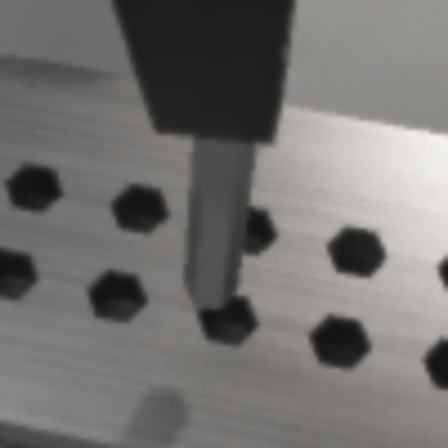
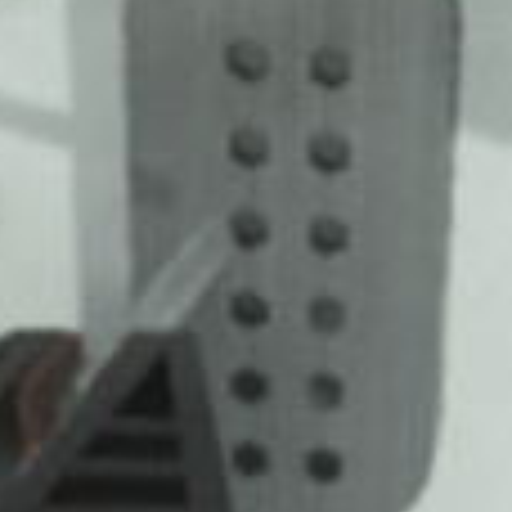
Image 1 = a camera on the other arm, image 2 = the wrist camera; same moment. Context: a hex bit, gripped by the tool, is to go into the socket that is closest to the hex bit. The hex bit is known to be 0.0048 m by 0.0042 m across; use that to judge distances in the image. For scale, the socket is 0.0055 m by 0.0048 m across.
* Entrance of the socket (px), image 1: [227, 318]
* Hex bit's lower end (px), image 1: [210, 287]
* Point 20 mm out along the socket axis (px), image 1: [242, 210]
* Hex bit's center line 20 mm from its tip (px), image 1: [221, 178]
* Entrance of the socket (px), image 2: [247, 230]
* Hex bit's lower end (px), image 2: [216, 239]
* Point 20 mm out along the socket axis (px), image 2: [214, 284]
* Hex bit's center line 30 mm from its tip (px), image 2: [143, 328]
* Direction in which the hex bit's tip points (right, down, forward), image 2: [0.05, -0.40, 0.91]
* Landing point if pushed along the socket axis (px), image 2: [231, 216]
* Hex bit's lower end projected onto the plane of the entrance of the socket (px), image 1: [205, 333]
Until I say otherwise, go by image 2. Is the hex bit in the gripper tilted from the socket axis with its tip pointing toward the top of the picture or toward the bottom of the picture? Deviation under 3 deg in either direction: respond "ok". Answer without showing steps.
ok
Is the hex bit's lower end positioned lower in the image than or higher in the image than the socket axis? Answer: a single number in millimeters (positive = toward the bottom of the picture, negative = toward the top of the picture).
-2
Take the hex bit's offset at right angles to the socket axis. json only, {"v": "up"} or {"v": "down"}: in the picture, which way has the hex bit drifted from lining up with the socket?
{"v": "up"}
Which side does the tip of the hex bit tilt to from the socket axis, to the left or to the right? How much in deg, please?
Right, 3 deg
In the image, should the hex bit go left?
No
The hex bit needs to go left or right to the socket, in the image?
Right
